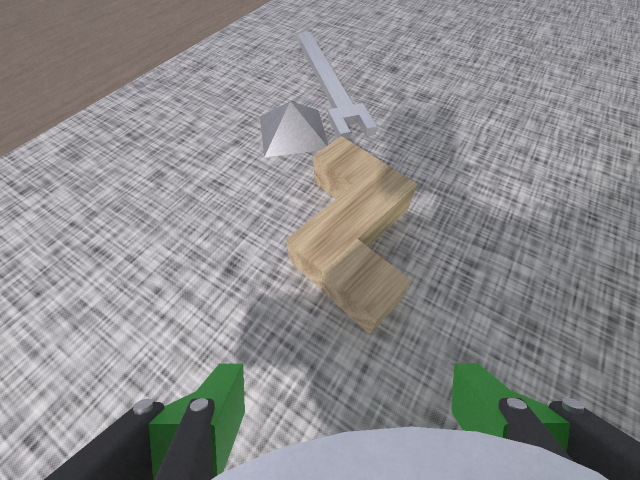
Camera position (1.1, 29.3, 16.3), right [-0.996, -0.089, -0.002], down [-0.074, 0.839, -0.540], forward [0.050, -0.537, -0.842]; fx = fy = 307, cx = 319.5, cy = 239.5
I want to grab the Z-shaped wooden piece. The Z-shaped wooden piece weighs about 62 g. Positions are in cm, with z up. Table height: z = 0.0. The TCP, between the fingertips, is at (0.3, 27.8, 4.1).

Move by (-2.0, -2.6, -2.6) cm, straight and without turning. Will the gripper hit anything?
No

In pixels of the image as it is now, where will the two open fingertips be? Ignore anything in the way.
(310, 339) and (468, 339)

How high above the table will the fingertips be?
1.5 cm

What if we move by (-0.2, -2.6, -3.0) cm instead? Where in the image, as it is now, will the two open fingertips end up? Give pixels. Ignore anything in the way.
(273, 338) and (427, 337)

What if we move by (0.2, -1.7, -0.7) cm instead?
(252, 345) and (436, 344)

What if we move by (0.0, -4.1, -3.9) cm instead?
(276, 314) and (415, 314)
